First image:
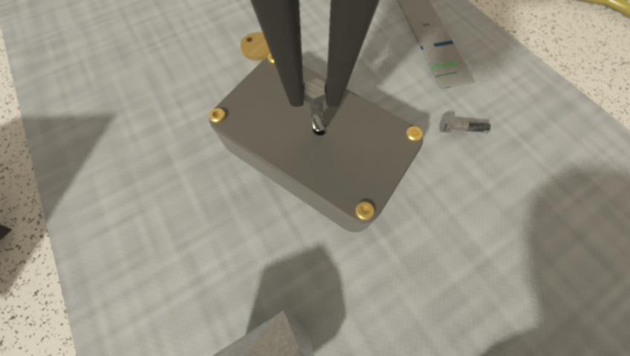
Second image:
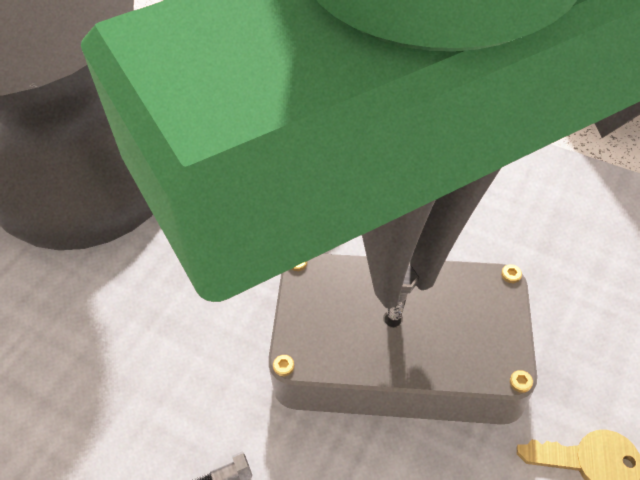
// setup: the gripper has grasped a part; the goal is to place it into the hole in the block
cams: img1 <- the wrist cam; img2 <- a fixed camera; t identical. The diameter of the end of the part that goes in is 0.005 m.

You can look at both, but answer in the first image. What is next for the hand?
Swing the part's top 5 deg right and 2 deg to the near side, pivoting on its tip. Shift the part 0.5 mm right. Then guide it straight in.
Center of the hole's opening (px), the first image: (320, 129)
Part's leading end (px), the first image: (318, 126)
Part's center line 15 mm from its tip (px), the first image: (316, 101)
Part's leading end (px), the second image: (394, 313)
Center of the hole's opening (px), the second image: (393, 318)
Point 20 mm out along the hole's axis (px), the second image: (396, 285)
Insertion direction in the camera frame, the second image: [0.03, 0.60, 0.80]
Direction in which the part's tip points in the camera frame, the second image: [-0.05, 0.61, 0.79]
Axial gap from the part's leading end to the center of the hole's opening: 2.4 mm
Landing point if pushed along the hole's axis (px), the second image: (393, 317)
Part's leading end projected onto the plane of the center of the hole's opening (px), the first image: (318, 129)
